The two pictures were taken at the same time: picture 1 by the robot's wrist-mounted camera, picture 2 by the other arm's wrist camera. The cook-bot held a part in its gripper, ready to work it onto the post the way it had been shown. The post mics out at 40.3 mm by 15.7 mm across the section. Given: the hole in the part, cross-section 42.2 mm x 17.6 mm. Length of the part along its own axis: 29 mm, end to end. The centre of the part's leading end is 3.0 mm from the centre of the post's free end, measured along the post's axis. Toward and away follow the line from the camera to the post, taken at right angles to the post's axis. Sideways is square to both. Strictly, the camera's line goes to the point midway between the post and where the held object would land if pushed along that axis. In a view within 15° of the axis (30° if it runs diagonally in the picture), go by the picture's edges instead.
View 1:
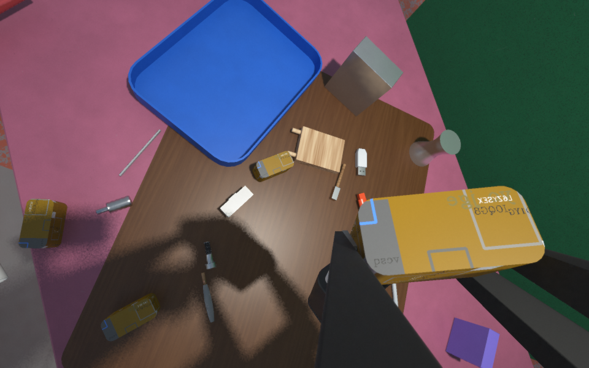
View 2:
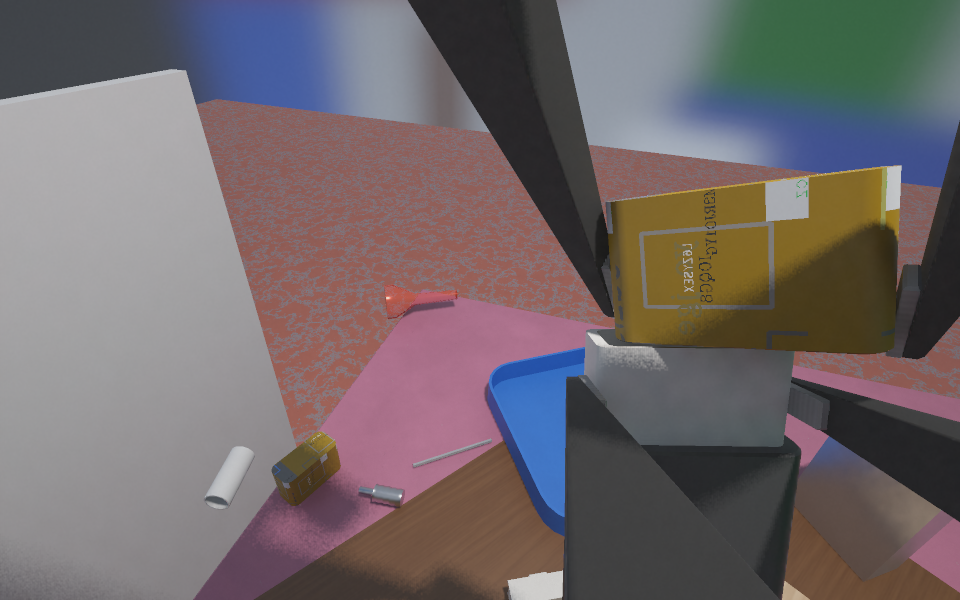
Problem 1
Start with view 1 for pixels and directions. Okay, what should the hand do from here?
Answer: Swing the part's back end 6° right and 5° up in the image, pivoting on its leading end. Roll it 32° counterclockwise, as seen from its back end. Move the part 10.5 mm left. Then slide it straight on.

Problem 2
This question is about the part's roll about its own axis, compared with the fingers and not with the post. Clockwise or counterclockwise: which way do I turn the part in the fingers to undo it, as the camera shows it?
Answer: clockwise

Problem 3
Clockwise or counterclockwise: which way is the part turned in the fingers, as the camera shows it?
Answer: counterclockwise

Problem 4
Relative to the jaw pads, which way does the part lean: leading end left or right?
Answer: right
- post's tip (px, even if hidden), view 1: [383, 251]
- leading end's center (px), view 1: [414, 250]
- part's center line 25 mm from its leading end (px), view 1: [440, 232]
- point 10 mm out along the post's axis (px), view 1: [392, 243]
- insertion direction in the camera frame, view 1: [-0.02, 0.49, 0.87]
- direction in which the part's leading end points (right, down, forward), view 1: [0.08, 0.42, 0.91]
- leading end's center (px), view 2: [738, 332]
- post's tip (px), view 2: [683, 338]
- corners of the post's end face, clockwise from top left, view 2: [584, 328], [757, 330], [800, 349], [598, 347]
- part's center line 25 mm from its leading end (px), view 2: [735, 208]
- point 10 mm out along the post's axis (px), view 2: [687, 293]
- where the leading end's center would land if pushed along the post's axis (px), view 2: [736, 346]
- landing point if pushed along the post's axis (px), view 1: [411, 252]
